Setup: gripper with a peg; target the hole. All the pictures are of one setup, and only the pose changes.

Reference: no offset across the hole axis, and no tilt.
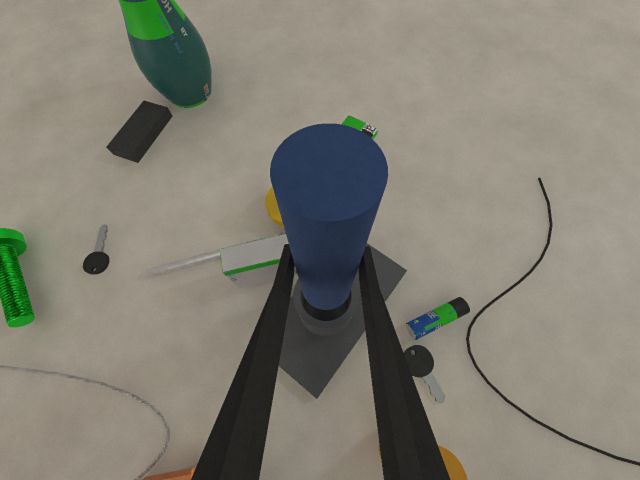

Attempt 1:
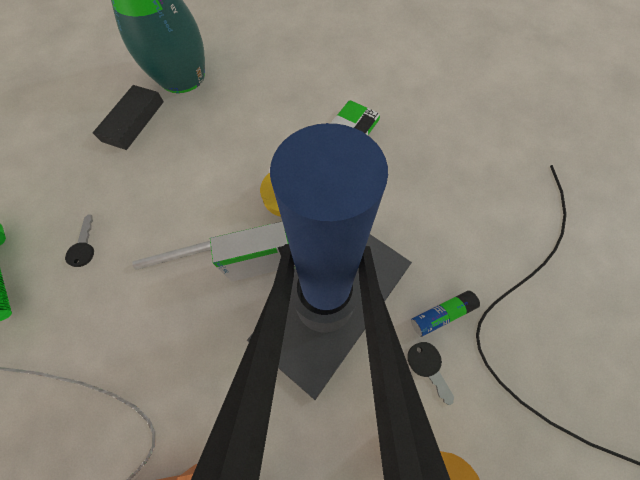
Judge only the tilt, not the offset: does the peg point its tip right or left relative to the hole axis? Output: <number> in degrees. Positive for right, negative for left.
0.0
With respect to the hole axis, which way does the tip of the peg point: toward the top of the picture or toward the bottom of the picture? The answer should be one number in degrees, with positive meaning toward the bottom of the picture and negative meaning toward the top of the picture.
0.0
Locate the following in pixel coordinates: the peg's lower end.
[326, 285]

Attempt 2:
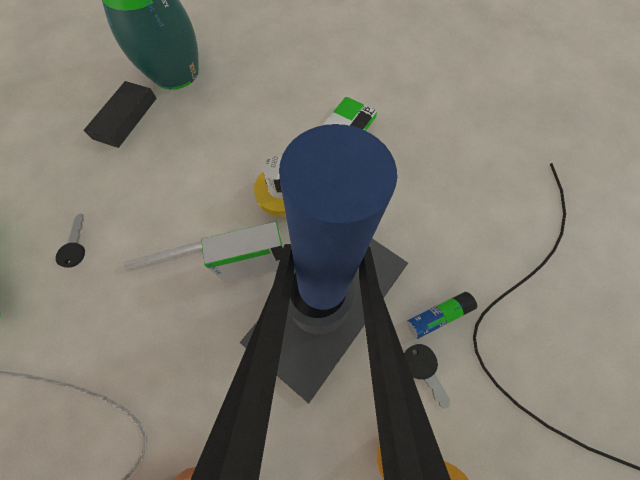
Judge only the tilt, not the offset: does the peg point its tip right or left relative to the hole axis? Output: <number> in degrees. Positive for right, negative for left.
-2.2
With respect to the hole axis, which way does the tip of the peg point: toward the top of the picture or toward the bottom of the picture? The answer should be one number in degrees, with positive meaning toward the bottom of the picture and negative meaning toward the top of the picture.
+0.3
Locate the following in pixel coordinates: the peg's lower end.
[322, 284]

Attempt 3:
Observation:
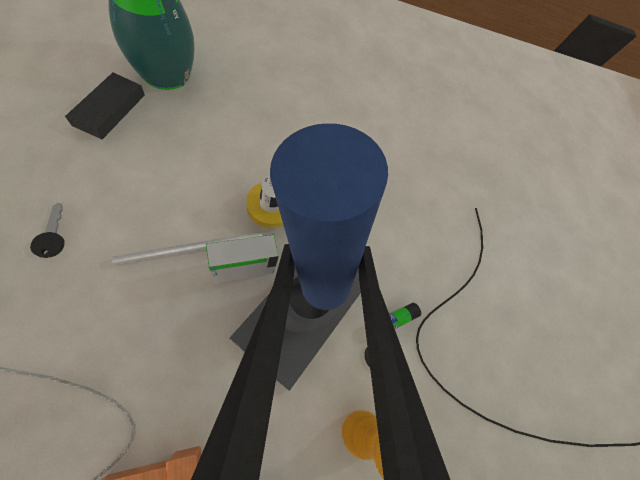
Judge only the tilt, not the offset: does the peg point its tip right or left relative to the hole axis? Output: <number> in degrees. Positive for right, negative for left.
+13.9
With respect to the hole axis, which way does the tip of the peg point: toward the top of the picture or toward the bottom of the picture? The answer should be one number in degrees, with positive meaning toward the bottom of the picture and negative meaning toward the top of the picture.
+0.2
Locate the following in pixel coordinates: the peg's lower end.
[326, 285]

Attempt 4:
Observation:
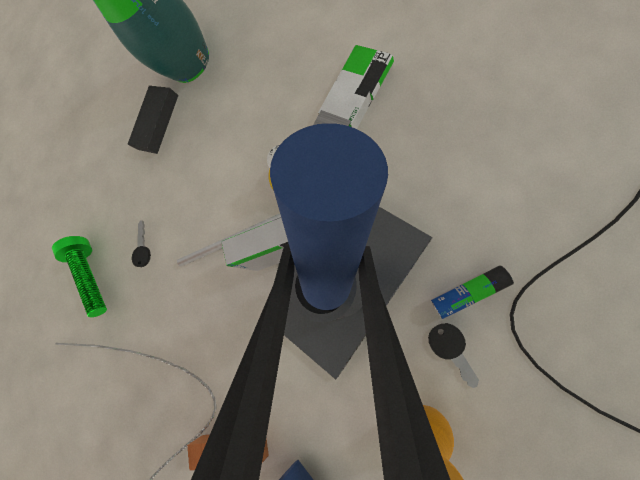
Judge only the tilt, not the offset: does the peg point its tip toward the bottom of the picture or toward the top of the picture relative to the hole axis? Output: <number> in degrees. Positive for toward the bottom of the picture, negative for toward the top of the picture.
+14.7
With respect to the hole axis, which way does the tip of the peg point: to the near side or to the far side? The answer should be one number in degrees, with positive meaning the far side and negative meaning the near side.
+14.9
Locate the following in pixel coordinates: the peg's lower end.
[326, 285]

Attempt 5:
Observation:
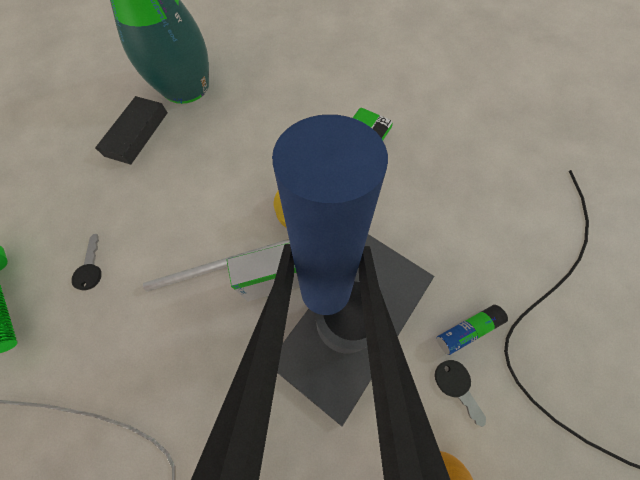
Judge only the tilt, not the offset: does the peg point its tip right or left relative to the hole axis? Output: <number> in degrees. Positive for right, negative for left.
-0.3
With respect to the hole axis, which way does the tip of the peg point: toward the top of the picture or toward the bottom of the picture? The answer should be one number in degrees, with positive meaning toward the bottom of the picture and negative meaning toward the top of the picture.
+3.7
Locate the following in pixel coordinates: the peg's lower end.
[325, 290]

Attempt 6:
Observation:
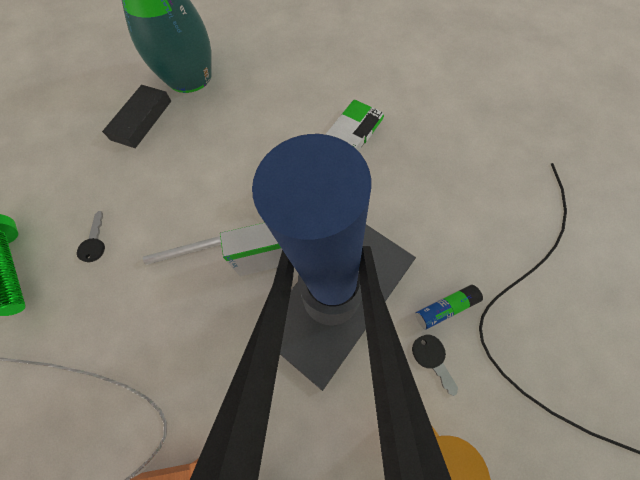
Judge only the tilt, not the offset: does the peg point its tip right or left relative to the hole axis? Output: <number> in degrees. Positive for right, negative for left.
+3.8
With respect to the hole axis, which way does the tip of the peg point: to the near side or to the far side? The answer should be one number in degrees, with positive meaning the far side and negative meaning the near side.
+4.1
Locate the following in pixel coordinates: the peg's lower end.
[332, 280]

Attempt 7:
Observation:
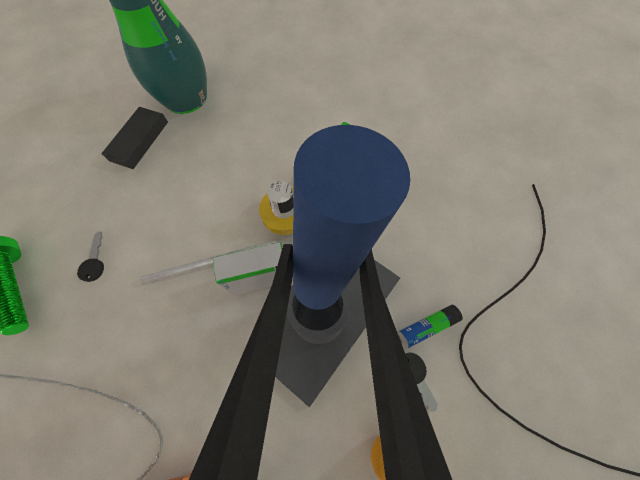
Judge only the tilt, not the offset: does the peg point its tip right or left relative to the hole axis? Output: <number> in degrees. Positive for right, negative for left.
-5.6
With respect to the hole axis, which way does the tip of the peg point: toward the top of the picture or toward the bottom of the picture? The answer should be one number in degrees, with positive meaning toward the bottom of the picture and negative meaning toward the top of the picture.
-0.3
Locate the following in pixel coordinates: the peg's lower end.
[317, 284]
